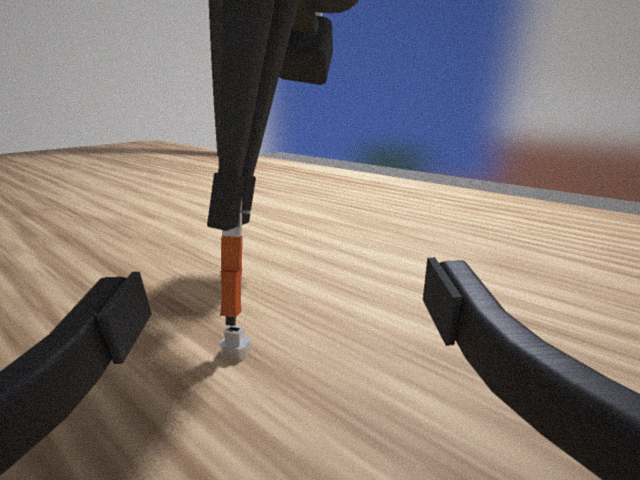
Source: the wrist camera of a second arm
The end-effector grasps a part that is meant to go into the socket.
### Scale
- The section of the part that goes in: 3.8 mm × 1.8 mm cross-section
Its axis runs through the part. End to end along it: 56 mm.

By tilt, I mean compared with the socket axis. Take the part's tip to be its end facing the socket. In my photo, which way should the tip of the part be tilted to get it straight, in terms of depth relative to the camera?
Away from the camera
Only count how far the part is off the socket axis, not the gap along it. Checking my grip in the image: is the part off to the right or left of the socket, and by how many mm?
Left, 1 mm
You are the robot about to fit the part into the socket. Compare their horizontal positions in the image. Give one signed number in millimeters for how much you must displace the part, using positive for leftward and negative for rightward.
-1 mm
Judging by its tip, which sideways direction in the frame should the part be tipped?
Right
